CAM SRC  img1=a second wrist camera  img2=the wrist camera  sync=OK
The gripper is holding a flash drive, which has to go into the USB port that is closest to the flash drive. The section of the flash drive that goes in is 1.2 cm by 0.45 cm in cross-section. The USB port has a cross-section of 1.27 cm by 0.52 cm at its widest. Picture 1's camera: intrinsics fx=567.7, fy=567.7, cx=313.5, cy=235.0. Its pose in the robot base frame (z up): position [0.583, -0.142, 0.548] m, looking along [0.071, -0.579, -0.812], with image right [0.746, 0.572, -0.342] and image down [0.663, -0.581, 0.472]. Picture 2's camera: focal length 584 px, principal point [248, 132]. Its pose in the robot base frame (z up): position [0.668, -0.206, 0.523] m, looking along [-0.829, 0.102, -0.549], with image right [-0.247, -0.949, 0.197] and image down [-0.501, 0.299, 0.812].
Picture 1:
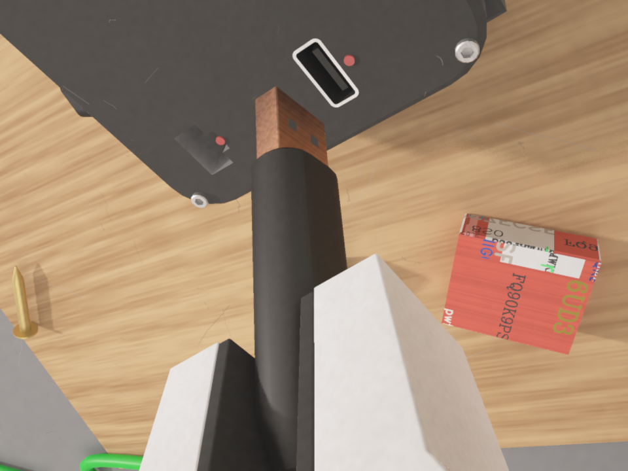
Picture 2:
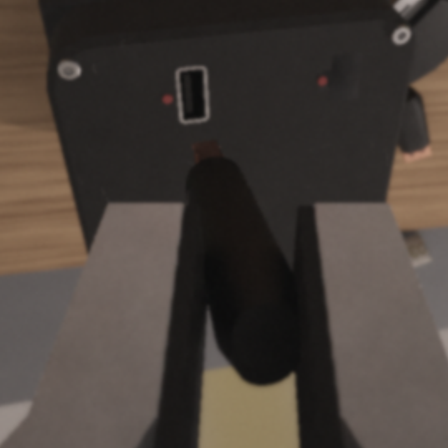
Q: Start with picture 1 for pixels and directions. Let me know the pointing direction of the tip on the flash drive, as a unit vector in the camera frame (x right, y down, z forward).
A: [-0.07, -0.87, 0.49]
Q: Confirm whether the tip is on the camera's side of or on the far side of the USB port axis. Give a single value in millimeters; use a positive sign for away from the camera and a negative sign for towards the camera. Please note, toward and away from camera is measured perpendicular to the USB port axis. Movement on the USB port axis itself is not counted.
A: -3.0
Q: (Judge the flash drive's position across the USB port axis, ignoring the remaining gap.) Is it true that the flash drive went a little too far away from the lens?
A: No
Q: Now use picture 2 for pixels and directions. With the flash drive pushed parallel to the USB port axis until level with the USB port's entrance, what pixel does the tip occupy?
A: [194, 114]
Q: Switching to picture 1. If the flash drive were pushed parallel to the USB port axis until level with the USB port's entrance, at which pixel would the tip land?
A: [309, 53]
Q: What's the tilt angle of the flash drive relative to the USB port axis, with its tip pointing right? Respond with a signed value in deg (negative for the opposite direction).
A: -16
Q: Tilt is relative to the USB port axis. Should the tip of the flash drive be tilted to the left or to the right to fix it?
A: The tip should be tilted to the right.
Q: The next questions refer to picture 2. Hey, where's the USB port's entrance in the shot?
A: [192, 95]
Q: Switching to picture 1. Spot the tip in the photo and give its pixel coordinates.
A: [290, 111]
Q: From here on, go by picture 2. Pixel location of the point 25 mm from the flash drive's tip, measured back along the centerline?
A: [226, 227]
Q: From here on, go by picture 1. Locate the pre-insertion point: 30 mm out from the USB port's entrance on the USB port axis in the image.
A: [298, 176]
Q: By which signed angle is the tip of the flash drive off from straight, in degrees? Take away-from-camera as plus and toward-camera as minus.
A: -12°
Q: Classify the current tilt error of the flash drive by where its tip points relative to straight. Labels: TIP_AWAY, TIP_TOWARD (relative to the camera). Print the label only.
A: TIP_TOWARD
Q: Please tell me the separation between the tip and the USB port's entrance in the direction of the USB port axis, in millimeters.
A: 19.0
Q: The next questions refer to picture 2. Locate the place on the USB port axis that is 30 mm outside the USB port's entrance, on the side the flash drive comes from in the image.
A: [216, 189]
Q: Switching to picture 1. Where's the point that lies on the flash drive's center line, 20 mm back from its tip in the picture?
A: [297, 218]
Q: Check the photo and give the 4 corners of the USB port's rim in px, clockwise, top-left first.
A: [294, 55], [316, 40], [356, 92], [335, 105]
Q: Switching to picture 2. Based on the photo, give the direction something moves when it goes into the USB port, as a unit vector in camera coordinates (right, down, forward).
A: [-0.21, -0.59, 0.78]
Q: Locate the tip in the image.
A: [207, 170]
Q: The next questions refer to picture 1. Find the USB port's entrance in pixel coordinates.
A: [326, 74]
